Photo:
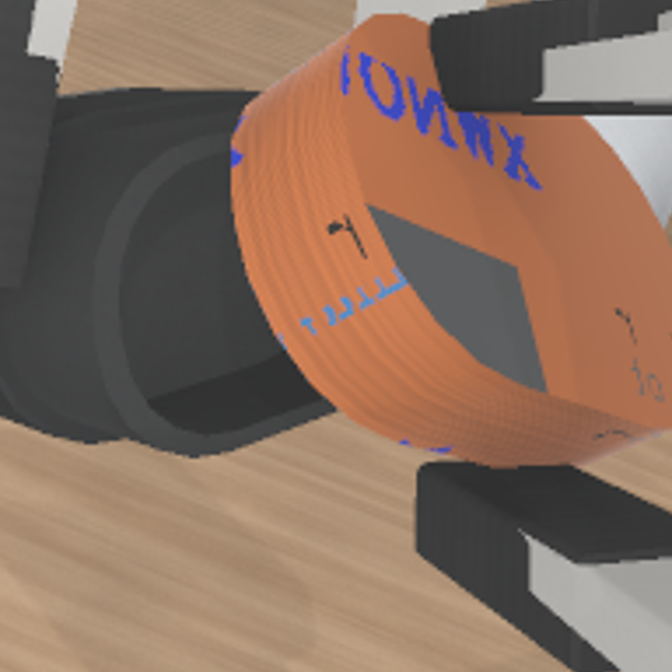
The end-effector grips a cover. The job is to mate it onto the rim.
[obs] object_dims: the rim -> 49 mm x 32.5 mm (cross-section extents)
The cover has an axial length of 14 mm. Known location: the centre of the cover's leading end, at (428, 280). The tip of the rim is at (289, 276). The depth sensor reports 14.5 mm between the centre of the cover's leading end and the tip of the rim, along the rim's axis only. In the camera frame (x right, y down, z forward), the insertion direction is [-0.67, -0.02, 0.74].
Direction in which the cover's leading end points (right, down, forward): [-0.71, 0.47, 0.53]
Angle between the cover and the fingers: 43°
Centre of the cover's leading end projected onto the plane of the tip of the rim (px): (329, 265)

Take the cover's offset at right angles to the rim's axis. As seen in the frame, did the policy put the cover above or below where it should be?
Above

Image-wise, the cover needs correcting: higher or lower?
Lower

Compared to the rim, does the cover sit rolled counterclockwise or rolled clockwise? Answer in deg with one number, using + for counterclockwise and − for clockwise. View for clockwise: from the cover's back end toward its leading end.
-26

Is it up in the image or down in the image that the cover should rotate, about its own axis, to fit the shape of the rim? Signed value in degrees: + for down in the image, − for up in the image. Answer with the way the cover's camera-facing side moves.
+26

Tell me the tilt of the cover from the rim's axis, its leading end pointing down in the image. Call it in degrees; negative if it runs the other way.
+31

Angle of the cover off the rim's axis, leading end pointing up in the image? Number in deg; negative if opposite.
-31

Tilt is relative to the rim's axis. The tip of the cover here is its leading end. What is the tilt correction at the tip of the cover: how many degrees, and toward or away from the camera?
5° away from the camera

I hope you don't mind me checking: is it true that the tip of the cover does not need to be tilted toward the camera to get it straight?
Yes

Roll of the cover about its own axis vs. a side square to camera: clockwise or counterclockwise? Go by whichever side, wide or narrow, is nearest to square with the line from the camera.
Clockwise

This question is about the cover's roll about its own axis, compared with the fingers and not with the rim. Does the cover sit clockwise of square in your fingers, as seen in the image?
Yes

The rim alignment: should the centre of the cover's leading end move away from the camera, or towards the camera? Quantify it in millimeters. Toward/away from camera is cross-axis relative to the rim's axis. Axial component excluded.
5 mm towards
